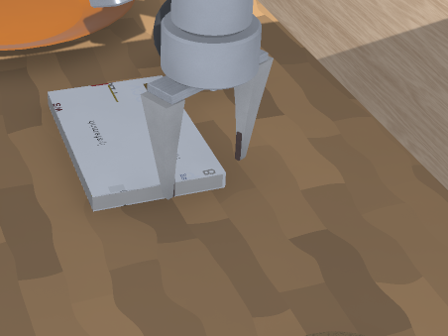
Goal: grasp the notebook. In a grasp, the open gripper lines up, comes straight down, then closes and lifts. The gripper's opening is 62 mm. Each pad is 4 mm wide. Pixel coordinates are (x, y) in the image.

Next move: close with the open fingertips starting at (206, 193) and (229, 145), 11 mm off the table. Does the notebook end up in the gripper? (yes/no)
no
